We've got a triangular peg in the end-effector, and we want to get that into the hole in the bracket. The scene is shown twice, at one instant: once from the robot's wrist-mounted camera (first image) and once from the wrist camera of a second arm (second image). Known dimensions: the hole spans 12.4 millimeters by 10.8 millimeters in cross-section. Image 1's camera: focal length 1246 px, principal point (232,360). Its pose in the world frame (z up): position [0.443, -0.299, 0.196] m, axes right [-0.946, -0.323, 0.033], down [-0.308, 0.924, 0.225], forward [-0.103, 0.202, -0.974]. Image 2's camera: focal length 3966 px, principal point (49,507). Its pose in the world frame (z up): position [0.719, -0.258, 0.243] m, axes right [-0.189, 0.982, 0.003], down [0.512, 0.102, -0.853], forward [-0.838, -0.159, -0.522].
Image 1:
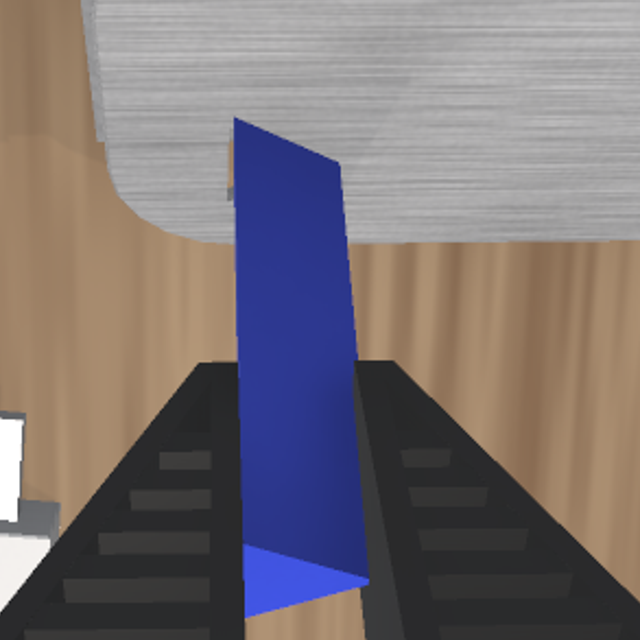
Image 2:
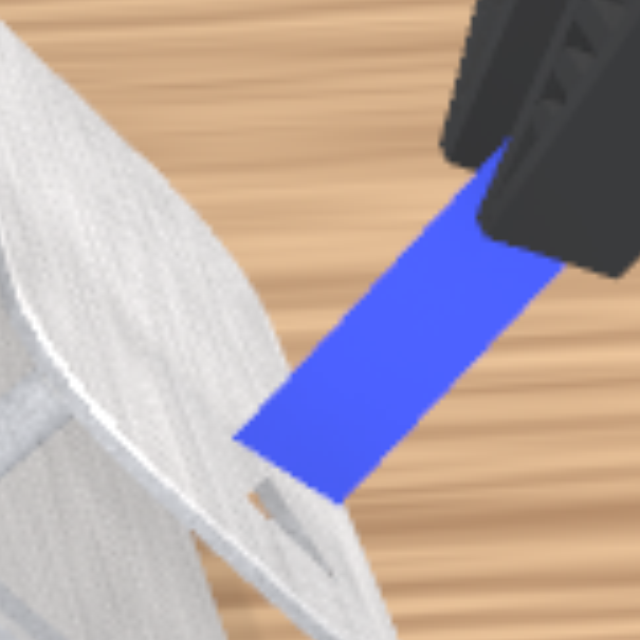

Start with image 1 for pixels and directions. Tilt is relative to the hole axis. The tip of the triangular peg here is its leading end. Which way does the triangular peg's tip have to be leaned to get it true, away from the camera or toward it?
Toward

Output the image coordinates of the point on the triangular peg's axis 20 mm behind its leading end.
(276,318)

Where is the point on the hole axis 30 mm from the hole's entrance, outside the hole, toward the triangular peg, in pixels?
(275,425)

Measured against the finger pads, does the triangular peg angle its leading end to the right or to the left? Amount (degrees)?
0°

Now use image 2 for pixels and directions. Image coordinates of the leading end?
(277,450)

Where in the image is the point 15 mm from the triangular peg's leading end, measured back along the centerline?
(394,324)

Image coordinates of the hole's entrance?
(284,518)

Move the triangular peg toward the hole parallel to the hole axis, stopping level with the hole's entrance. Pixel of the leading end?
(243,479)

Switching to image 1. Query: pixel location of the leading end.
(269,163)

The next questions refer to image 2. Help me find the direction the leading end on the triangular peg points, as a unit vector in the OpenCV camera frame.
[-0.63, 0.70, 0.34]

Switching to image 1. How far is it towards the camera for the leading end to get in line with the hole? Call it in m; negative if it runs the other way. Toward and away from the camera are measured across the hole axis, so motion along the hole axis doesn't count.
-0.0054

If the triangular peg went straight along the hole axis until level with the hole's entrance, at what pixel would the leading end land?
(267,132)

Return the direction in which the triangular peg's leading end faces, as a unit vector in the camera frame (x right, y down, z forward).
[-0.01, -0.79, 0.62]

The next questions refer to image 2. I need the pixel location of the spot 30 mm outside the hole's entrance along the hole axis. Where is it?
(556,295)

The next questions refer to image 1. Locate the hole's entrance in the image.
(262,166)

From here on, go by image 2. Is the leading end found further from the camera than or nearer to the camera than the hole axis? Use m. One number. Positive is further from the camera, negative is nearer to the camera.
-0.0026
